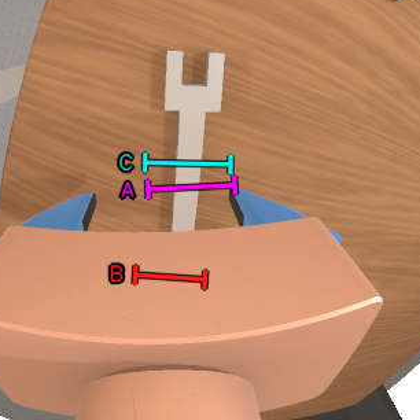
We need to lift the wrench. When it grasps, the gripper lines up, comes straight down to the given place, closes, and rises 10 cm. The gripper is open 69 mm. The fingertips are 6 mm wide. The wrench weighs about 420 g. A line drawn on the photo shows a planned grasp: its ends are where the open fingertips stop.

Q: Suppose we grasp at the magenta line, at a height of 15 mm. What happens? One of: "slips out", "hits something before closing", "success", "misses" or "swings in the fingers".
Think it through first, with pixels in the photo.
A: Open fingertips: (148, 189) and (234, 185)
Way in: clear.
Between the pads: nothing. They close 4 mm short of it.
Answer: misses
